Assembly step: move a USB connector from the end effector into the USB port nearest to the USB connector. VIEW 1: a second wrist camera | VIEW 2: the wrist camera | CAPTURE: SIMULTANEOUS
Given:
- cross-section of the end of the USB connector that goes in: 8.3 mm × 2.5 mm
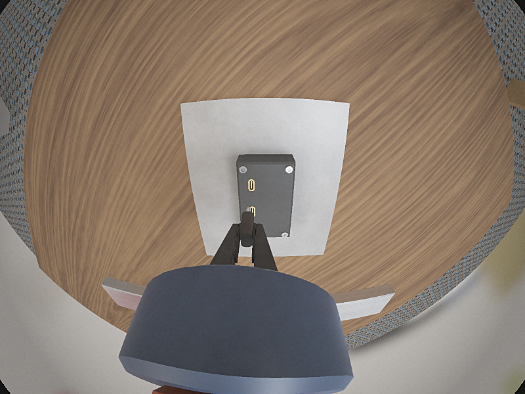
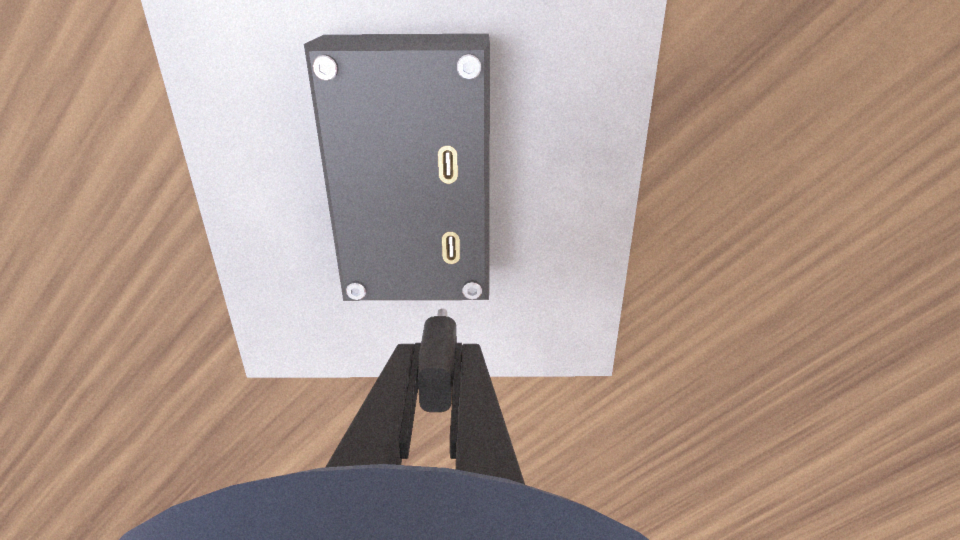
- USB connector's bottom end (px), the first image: (248, 212)
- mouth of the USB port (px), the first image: (251, 185)
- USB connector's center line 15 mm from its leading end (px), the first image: (247, 227)
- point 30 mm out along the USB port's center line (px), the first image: (249, 204)
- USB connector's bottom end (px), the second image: (442, 322)
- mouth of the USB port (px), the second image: (450, 248)
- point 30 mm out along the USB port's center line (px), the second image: (445, 300)
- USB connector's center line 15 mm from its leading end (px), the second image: (438, 358)
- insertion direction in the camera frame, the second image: [0.00, -0.49, 0.87]
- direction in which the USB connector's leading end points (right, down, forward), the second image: [0.00, -0.44, 0.90]
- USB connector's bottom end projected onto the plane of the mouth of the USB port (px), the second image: (450, 247)
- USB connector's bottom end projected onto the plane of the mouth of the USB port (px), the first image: (251, 185)

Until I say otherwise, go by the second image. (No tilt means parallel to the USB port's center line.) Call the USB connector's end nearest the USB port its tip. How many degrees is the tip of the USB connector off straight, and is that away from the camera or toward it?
4°, away from the camera

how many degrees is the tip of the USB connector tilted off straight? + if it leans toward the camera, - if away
-4°

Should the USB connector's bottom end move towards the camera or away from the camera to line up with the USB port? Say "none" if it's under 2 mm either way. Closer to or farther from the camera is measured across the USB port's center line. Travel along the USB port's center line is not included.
none

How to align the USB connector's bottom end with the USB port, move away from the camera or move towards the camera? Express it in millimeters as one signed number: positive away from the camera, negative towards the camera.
0.0

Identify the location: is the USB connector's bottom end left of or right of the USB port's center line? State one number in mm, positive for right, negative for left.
-0.1

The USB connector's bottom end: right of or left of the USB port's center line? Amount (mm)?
0.1 mm left

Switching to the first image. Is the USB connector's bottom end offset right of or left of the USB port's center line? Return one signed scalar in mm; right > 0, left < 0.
0.1
